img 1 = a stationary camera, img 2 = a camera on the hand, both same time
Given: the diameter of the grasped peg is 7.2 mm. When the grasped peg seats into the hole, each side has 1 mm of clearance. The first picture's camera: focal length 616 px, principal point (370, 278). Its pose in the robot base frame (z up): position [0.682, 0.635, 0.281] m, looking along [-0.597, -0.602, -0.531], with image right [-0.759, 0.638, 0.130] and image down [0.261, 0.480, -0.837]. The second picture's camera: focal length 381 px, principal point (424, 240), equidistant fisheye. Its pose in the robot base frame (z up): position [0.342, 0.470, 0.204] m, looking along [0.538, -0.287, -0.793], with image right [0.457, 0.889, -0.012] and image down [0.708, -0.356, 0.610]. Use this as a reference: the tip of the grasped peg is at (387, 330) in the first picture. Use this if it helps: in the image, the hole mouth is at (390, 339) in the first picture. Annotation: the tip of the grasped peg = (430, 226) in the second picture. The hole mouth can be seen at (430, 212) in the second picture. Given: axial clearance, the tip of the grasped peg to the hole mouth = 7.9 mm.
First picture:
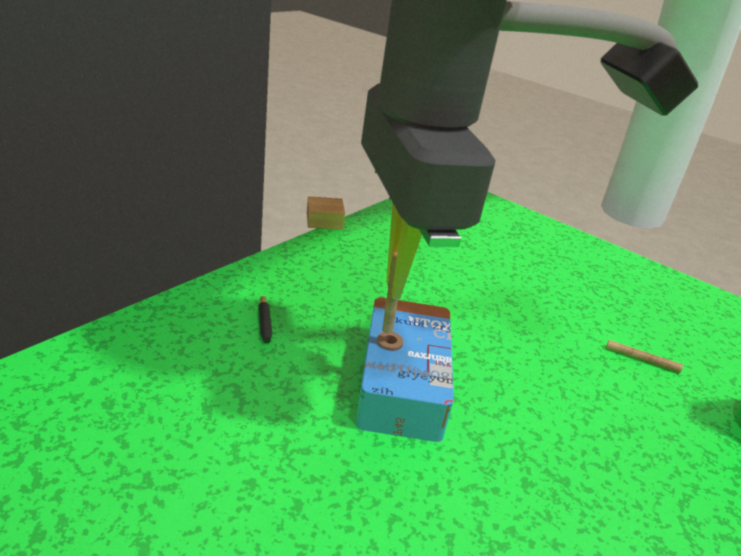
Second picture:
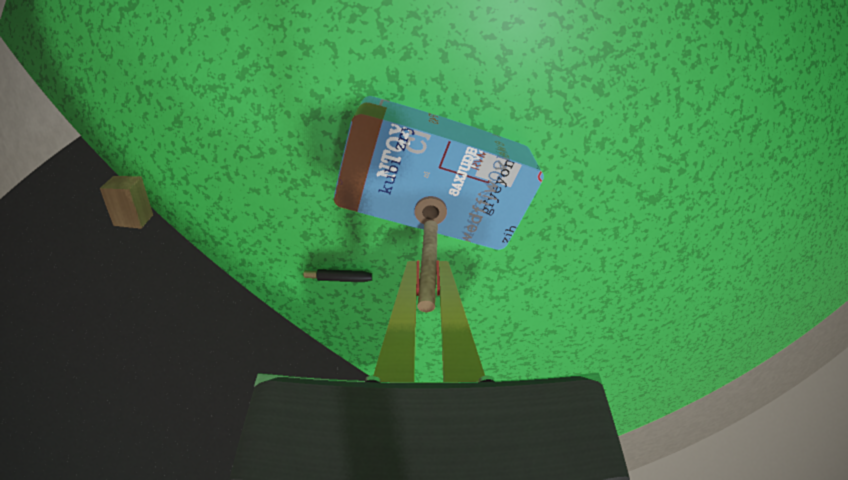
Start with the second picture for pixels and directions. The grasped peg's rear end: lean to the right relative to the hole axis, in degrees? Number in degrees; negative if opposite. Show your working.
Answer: Leading end at (430, 226)
50 mm back along its center line: (426, 296)
If it were straight, that would be at (431, 295)
The difference has a component of 4.3 px to the left
At about 2.39 px/mm, that's 4.3 / 2.39 = 1.8 mm
Its rear end leans asin(1.8 / 50) = 2° that way, so its leading end points to the right
So: -2

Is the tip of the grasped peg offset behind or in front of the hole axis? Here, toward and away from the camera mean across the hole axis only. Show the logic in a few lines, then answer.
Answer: The second picture: leading end at (430, 226), hole at (430, 212)
The first picture: leading end at (387, 330), hole at (390, 339)
Let g be the gap along the axis, d the offset away from the second picture's camera, and s the offset to the right in the second picture
s ≈ 0.1 mm
In the second picture it looks 7.0 mm out along the axis: 0.55 g + 0.83 d = 7.0
In the first picture it looks 5.5 mm out along the axis: 0.79 g - 0.22 d - 0.56 s = 5.5
Solving: g = 7.9 mm, d = 3.2 mm
So: Behind

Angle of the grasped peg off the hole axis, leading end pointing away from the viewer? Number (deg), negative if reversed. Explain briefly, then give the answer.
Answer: If it were straight, the grasped peg would be seen about 35° from end-on
It's seen about 36° from end-on
Its rear end leans 36 - 35 = 1° away from the viewer, so its leading end points toward the viewer
So: -1
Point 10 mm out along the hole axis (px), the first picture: (392, 327)
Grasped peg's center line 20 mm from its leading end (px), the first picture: (391, 304)
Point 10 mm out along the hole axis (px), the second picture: (430, 223)
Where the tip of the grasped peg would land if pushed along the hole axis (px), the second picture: (430, 217)
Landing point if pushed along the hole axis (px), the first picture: (385, 339)

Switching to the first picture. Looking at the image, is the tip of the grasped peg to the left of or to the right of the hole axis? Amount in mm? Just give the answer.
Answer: Left, 3.0 mm
